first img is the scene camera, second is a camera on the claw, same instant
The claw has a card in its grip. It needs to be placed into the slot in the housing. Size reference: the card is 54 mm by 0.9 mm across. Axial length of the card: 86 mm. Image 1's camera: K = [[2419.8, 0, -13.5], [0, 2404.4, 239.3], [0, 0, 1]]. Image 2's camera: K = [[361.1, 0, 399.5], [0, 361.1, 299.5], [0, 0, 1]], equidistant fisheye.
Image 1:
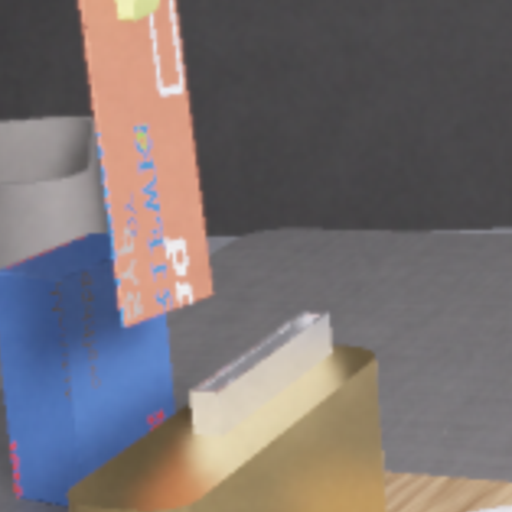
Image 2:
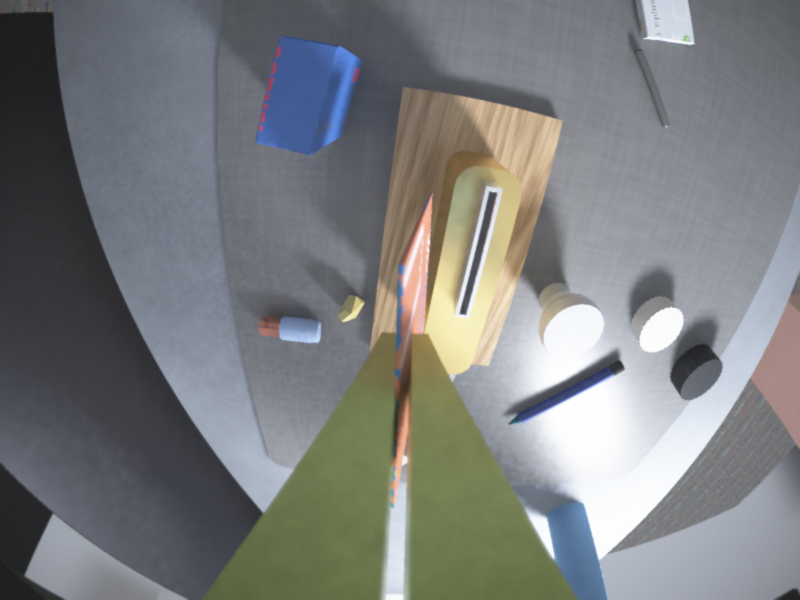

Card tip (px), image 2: (427, 264)
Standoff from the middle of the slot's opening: 8.7 mm
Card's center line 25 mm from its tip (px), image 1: (155, 199)
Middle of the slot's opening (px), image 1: (262, 350)
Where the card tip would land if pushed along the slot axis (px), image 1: (173, 347)
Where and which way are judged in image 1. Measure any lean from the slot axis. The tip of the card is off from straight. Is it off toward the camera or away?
toward
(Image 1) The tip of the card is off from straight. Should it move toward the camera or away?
away
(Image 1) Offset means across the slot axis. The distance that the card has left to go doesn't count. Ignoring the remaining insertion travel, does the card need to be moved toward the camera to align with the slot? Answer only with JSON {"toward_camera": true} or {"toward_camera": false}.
{"toward_camera": true}
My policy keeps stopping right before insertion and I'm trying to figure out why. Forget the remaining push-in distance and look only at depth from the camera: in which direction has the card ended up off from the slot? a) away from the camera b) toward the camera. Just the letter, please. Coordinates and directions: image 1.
a
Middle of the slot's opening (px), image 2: (477, 257)
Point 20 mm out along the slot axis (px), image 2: (486, 282)
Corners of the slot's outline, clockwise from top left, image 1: (200, 389), (306, 313), (319, 314), (214, 390)
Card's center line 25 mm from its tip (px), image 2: (422, 287)
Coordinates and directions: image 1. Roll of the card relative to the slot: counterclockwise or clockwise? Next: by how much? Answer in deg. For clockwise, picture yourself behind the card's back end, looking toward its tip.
6 deg counterclockwise
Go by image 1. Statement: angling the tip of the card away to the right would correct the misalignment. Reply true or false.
false
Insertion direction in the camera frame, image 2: [0.03, -0.53, 0.84]
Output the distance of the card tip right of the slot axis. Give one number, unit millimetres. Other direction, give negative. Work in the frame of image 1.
-19.5
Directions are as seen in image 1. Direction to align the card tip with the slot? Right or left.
Right
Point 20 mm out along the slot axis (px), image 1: (255, 262)
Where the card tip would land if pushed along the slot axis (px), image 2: (426, 254)
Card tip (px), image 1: (169, 310)
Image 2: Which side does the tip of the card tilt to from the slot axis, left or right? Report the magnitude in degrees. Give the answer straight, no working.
3 deg right
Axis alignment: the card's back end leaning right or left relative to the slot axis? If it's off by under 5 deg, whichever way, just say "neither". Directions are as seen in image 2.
neither
